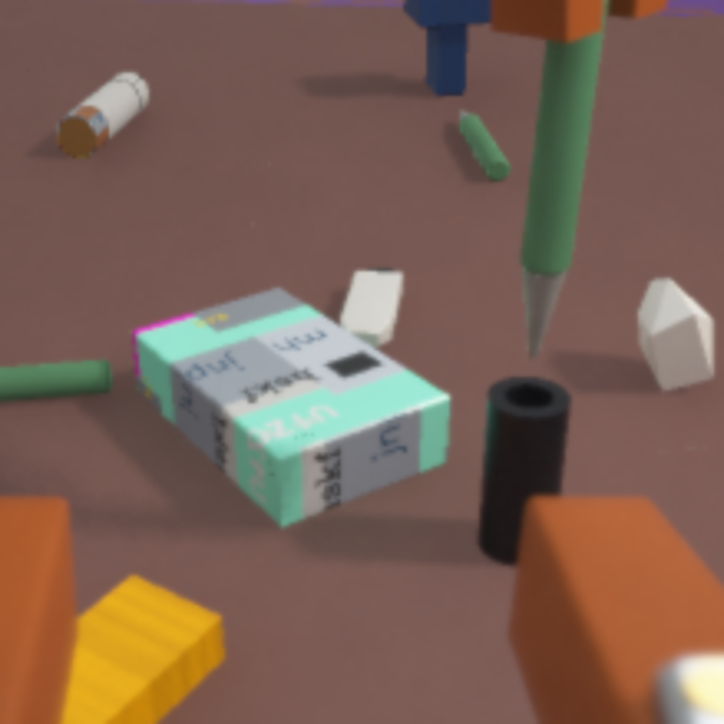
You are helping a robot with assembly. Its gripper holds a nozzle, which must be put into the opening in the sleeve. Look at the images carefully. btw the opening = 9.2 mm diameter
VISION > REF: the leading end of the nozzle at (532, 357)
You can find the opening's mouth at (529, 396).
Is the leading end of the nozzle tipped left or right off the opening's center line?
Left
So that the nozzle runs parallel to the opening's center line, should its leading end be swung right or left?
Right
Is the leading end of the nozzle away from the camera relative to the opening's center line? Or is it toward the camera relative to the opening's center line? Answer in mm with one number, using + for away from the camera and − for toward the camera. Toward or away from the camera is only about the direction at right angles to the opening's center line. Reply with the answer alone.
+1.4
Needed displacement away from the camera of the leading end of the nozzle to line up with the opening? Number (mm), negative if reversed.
-1.4
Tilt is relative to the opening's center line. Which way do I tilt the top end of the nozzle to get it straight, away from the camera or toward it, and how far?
Toward the camera, 3.3 degrees
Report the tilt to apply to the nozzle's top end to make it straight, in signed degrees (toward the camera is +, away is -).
+3.3°
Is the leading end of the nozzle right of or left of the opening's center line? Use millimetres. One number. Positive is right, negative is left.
+0.1
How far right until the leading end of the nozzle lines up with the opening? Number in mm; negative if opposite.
-0.1
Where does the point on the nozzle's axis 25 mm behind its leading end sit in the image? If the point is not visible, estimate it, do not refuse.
(549, 228)
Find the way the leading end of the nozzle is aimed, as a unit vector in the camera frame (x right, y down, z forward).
[0.01, 0.89, 0.46]
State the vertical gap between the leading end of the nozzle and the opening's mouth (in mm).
7.5
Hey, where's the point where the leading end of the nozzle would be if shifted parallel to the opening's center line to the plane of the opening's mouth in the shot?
(529, 392)
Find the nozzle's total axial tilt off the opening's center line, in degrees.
3.9
